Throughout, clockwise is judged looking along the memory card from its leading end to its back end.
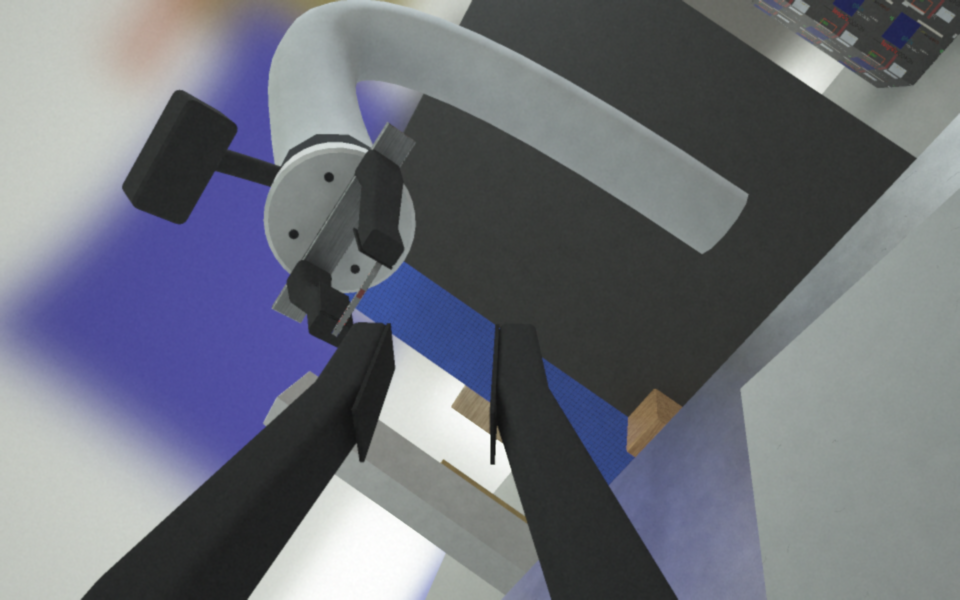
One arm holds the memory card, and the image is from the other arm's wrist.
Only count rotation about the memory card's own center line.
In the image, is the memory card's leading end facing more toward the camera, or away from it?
toward
